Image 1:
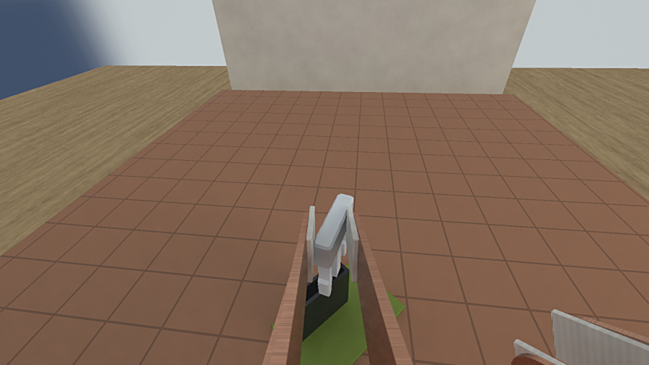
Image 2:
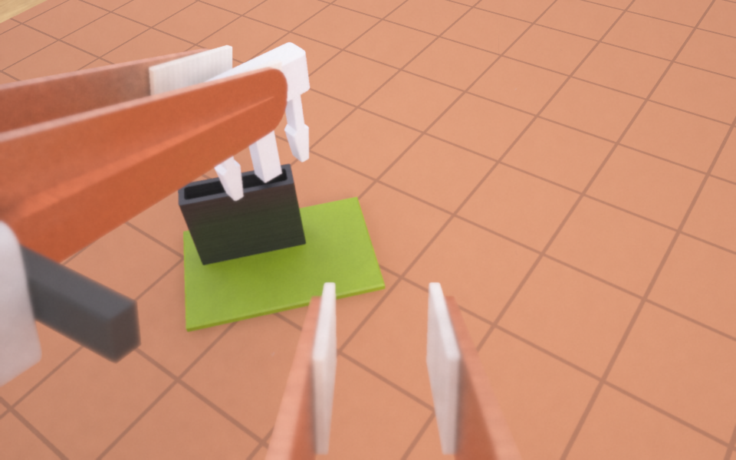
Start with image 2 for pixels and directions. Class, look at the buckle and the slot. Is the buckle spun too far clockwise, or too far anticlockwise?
anticlockwise

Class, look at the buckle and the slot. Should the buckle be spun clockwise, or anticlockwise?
clockwise

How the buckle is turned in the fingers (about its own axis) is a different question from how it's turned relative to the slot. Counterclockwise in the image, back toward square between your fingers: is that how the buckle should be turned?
Yes

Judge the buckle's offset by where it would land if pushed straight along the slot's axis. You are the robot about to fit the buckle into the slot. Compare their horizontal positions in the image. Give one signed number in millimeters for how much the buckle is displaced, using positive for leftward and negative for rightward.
-11.9 mm
